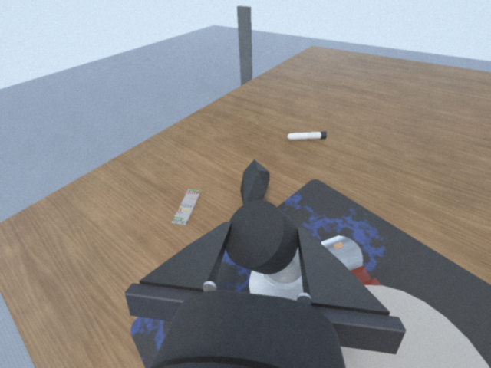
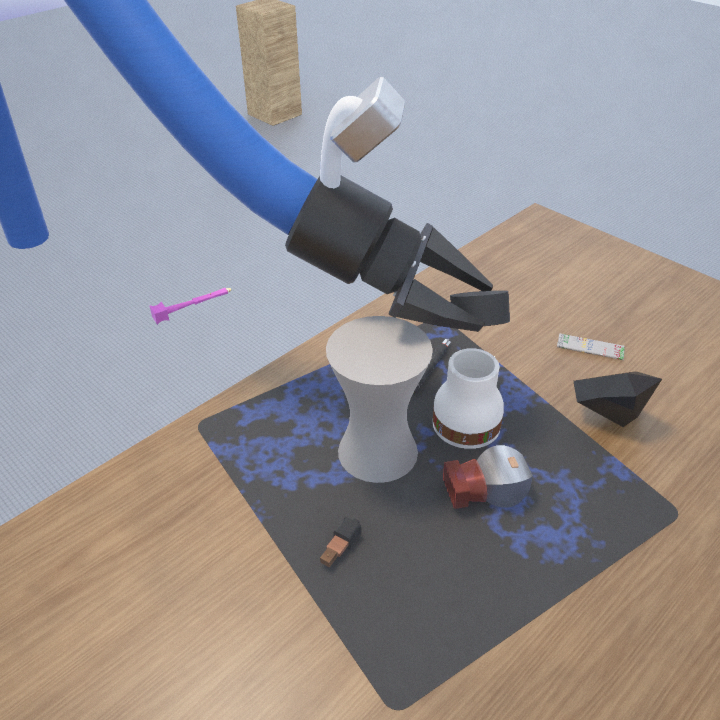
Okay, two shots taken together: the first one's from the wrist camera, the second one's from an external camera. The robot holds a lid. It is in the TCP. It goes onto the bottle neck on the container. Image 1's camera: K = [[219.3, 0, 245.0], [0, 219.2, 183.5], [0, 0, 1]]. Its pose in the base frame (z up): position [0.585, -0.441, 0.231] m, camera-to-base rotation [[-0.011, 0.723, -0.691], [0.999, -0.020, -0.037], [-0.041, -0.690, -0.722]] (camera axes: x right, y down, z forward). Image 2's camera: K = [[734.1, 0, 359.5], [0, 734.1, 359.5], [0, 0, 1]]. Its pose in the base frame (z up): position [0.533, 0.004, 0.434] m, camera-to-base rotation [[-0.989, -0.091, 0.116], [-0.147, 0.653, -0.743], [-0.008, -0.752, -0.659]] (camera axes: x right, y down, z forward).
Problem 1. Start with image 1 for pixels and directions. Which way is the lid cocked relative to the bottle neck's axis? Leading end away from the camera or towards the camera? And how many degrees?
17 deg away
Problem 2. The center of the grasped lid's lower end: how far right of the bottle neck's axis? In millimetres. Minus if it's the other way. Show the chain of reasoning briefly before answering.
Leading end at (269, 241), bottle neck at (283, 262)
Gap along the axis ≈ 30.3 mm
Pushed straight on, it lands at (267, 260)
Its miss has a component of 15.6 px left
Scale that way ≈ 1.3 px/mm
Offset = 15.6 / 1.3 = 12.0 mm
Answer: -12.0
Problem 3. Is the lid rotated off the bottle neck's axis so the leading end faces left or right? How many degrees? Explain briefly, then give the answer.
Leading end at (269, 241)
20 mm back along its center line: (253, 232)
If it were straight, that would be at (270, 225)
The difference has a component of 15.3 px left
At about 1.61 px/mm, that's 15.3 / 1.61 = 9.5 mm
Its back end leans asin(9.5 / 20) = 28° that way, so its leading end points right
Answer: 28 deg right
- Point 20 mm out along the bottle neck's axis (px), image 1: (285, 250)
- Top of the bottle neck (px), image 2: (473, 364)
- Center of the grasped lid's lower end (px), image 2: (480, 323)
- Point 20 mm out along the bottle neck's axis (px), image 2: (476, 343)
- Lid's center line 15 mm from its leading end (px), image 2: (479, 303)
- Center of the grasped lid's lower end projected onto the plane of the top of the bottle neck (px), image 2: (476, 354)
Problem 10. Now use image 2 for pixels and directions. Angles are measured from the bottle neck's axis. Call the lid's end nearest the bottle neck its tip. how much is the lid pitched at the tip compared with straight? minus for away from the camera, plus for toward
+31°
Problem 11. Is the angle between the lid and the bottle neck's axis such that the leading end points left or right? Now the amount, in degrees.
10 deg right
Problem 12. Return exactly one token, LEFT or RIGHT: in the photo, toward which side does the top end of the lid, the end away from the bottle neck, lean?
LEFT
